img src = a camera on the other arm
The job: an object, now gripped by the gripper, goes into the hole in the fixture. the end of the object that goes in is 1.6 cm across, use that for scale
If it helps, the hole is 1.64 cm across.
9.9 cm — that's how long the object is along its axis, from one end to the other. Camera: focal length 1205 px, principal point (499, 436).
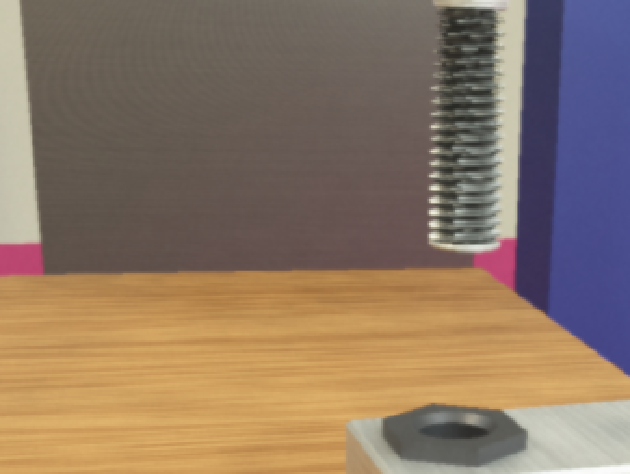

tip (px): (464, 245)
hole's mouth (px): (454, 424)
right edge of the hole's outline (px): (489, 425)
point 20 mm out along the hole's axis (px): (456, 341)
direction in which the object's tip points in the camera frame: [-0.04, 0.95, 0.32]
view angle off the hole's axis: 72 deg
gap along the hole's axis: 42.5 mm
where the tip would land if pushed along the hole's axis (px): (459, 430)
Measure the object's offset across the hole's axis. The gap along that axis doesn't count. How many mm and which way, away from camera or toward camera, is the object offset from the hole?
4.2 mm toward the camera.
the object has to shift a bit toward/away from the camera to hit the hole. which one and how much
away, 4.2 mm
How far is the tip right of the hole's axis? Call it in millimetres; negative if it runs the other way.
1.3
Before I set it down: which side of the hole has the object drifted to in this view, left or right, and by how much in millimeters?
Right, 1.3 millimeters
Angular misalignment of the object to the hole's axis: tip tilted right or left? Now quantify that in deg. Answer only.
0 deg
